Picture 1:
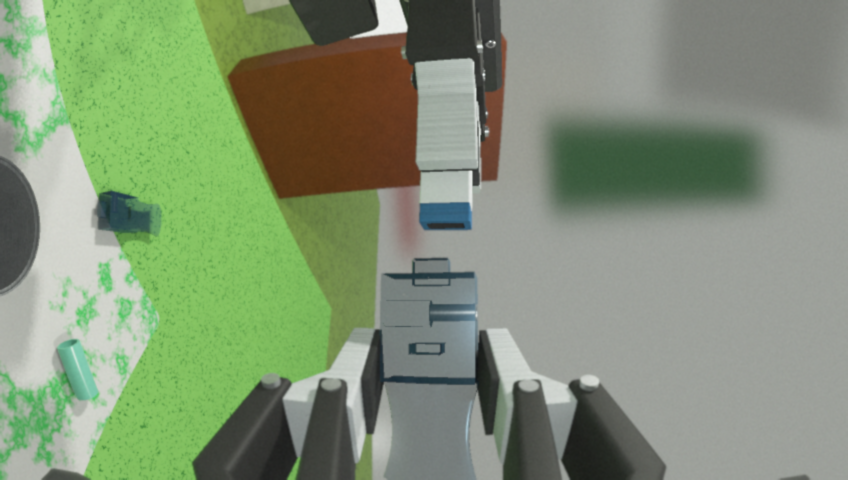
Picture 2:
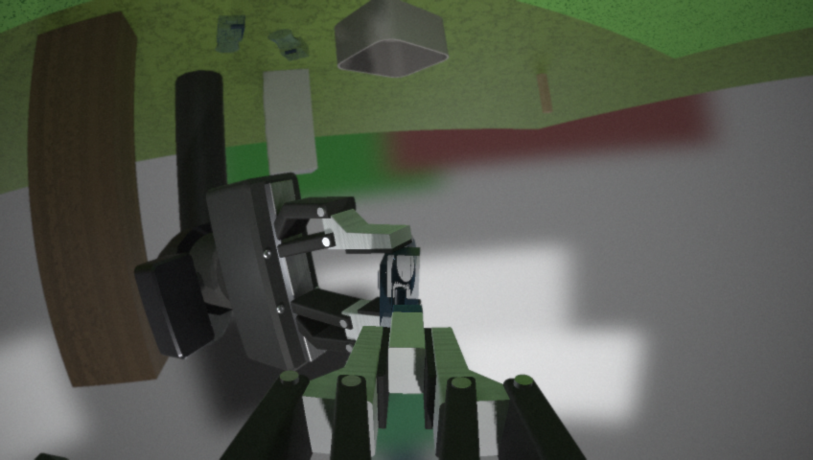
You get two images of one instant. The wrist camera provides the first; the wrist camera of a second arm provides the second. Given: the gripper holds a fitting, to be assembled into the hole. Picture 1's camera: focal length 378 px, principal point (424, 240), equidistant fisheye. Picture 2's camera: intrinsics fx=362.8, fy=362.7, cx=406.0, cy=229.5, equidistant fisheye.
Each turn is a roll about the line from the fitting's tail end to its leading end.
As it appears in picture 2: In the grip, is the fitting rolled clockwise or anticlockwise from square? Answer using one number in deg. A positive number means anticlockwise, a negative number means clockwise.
-10

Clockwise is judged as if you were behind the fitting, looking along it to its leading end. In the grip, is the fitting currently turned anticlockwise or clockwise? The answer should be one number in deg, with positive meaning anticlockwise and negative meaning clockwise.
10
